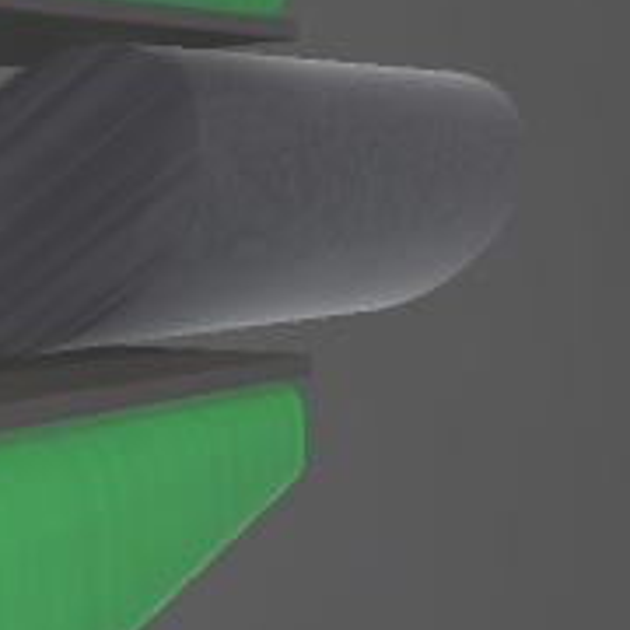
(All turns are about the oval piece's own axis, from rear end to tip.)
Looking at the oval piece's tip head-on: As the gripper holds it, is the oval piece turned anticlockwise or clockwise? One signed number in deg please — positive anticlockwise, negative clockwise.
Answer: -30

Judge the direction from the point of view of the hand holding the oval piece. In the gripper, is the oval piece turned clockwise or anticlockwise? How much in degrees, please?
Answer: 30° anticlockwise

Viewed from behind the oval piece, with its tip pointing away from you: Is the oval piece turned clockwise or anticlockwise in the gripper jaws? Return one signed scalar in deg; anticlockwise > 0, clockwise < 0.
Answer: +30
